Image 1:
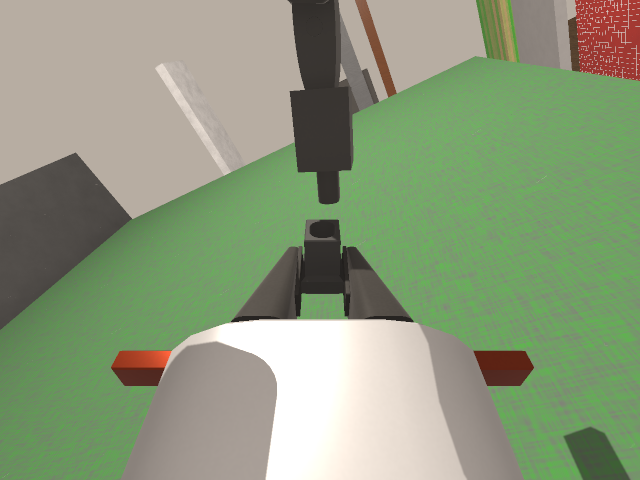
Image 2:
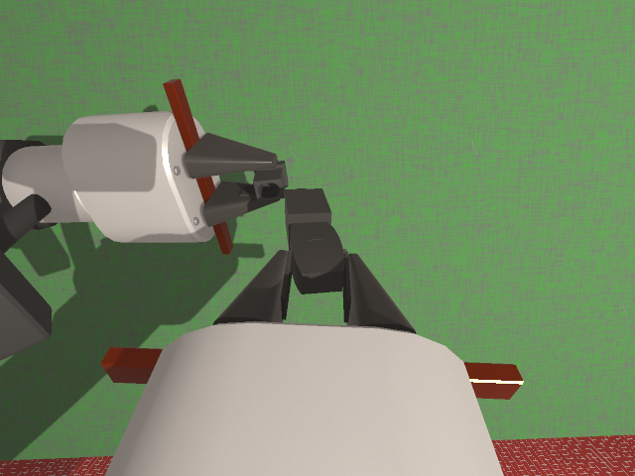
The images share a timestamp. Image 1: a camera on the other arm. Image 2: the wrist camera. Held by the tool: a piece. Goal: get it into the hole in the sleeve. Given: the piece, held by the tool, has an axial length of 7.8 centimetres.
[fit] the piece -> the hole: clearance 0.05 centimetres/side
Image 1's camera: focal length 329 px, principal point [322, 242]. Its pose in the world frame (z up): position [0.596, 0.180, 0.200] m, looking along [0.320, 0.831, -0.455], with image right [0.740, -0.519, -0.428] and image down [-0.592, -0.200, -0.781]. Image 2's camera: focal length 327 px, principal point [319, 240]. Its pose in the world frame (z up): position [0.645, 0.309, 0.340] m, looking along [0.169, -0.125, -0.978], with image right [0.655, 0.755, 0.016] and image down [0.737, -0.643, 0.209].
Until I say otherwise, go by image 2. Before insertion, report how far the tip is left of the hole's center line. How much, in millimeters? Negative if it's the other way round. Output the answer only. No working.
-18.3
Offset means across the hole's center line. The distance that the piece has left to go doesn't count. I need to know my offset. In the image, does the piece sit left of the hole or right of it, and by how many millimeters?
Right of it, 18.3 mm
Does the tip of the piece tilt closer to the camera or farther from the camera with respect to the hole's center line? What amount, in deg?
5 degrees farther
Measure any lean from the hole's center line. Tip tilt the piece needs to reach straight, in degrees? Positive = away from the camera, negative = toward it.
-5°
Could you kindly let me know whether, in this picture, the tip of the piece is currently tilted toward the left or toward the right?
The tip is tilted toward the left.
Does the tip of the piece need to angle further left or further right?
Further right
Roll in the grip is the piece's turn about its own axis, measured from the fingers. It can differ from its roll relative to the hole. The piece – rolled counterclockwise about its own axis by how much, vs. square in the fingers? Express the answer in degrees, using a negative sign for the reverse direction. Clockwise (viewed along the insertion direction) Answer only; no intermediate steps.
0
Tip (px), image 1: [329, 199]
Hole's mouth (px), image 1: [322, 229]
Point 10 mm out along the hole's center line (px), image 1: [322, 204]
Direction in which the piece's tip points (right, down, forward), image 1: [0.07, 0.91, 0.41]
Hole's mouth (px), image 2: [268, 190]
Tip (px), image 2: [300, 194]
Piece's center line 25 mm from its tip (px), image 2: [305, 215]
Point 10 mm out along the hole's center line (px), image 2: [267, 199]
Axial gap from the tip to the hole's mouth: 3.7 mm
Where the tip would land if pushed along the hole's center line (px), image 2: [300, 191]
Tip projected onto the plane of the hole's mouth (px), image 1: [329, 208]
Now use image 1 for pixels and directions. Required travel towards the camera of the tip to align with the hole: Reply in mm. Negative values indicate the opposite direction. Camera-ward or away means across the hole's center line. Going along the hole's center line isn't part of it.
18.2
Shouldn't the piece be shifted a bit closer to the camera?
Yes
